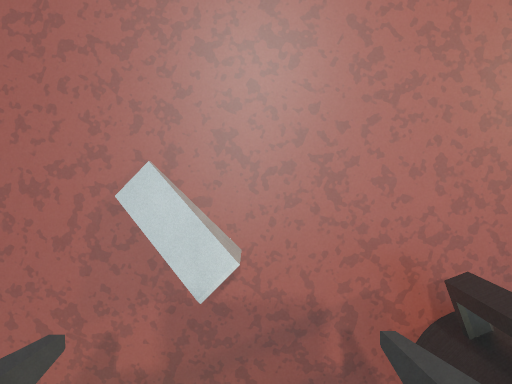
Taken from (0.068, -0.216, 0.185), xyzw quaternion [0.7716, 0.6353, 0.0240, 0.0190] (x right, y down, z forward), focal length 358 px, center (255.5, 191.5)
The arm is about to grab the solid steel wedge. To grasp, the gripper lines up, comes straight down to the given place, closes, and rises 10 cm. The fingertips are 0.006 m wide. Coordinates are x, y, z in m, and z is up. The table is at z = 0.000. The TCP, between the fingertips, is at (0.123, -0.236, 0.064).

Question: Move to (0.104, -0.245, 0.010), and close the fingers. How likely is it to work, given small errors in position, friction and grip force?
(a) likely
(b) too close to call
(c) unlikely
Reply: a

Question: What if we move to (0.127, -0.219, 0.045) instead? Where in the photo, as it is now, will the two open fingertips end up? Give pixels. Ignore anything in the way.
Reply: (134, 320) and (407, 317)

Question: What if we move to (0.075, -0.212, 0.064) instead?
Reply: (104, 189) and (426, 188)

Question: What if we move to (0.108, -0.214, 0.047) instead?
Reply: (135, 271) and (414, 268)
